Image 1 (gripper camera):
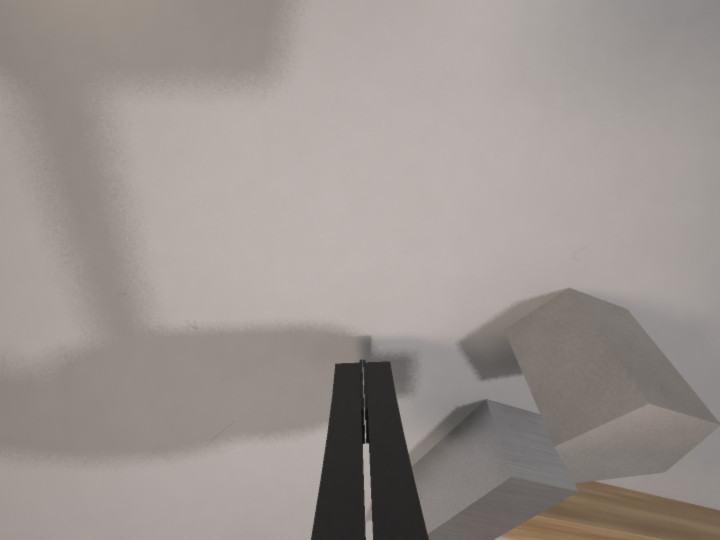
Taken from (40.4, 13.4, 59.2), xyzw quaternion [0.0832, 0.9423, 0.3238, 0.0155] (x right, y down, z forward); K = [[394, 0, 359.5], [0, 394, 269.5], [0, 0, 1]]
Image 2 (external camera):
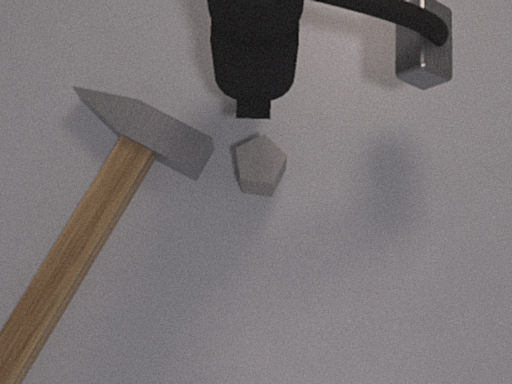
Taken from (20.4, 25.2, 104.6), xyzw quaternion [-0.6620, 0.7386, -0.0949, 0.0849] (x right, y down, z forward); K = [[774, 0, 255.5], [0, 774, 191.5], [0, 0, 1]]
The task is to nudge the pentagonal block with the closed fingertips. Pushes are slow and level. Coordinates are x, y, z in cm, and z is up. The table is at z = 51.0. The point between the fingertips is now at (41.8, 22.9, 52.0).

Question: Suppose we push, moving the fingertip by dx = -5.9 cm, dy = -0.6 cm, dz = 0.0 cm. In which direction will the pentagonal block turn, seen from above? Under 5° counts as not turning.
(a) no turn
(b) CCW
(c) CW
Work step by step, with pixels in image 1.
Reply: The push goes from (363, 378) to (574, 337).
In image 1, it goes mostly right.
The center of mass is at (592, 382). Projected to the push's height, it's at (578, 359).
The push's line passes above the center of mass.
Pushing right, above the center of mass, turns it clockwise.
Answer: c

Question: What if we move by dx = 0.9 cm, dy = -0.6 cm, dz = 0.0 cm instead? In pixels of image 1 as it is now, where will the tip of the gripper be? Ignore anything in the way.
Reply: (329, 368)
